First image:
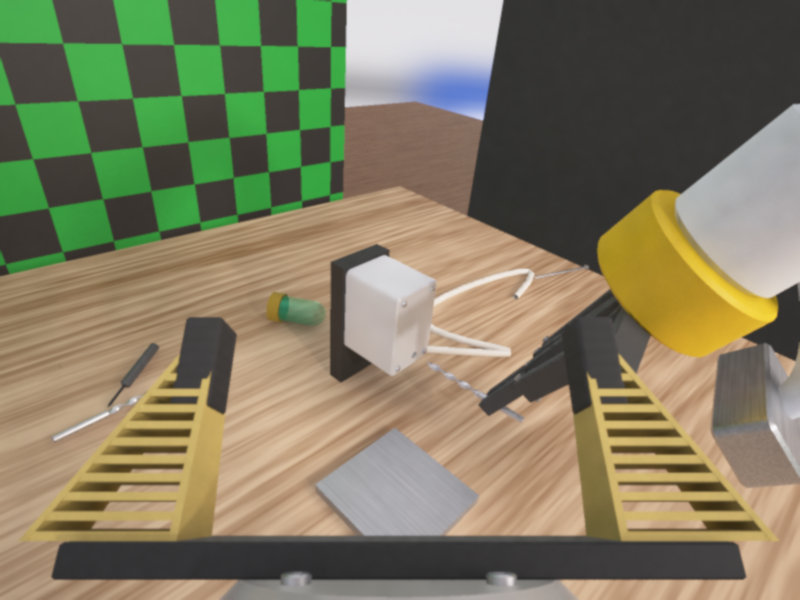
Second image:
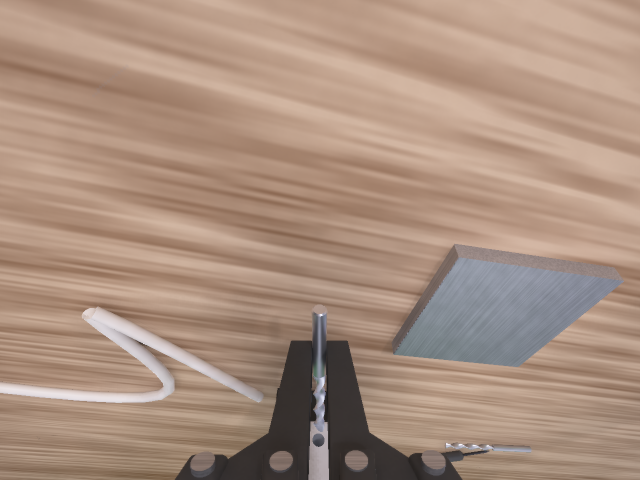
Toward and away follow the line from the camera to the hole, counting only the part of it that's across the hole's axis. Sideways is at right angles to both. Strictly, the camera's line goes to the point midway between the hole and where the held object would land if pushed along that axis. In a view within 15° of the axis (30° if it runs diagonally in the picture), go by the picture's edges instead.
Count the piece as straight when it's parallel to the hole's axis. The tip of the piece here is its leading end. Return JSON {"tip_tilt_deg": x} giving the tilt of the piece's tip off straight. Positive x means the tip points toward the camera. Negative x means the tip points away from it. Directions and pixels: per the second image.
{"tip_tilt_deg": 3.4}

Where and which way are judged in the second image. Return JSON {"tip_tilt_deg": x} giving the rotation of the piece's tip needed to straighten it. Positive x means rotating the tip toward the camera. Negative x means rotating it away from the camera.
{"tip_tilt_deg": -3.4}

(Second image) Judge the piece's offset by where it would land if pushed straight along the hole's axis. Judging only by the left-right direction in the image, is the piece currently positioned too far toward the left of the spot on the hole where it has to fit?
Yes

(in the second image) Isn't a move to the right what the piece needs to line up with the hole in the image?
Yes

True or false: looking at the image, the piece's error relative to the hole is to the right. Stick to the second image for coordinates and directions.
False

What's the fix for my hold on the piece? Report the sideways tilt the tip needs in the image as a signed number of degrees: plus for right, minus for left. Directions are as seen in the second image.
-10.4°
